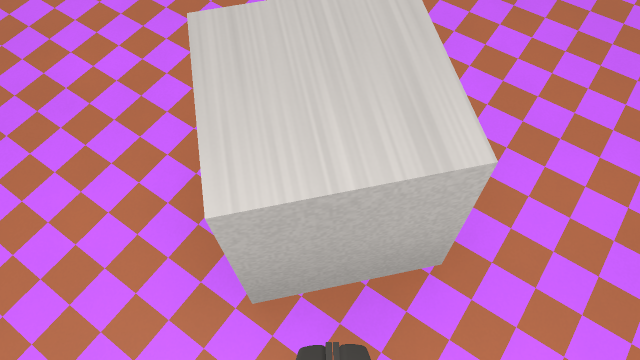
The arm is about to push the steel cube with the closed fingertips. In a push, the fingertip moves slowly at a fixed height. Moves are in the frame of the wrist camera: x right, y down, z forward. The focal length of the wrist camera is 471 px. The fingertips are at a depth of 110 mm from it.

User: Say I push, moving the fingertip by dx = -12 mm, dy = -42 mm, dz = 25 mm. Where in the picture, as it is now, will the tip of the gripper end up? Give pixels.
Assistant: [289, 179]

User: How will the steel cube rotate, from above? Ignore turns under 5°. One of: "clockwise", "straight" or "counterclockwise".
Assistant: clockwise
